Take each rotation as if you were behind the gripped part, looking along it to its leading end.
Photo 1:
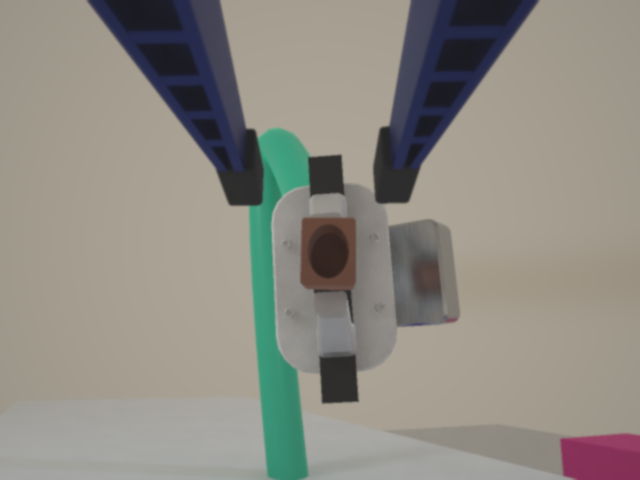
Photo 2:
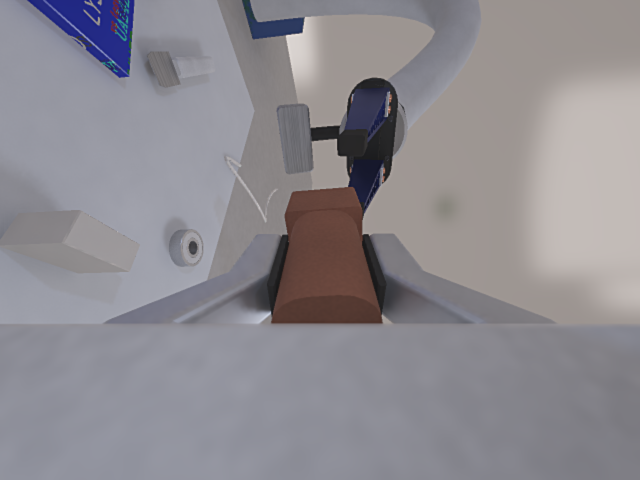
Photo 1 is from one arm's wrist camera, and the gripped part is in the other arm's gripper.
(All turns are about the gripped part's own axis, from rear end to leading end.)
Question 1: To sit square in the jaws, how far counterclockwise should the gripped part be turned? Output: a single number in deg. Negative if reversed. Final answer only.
-4
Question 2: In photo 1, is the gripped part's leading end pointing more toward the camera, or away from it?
toward
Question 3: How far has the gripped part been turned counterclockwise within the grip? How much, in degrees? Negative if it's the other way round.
4
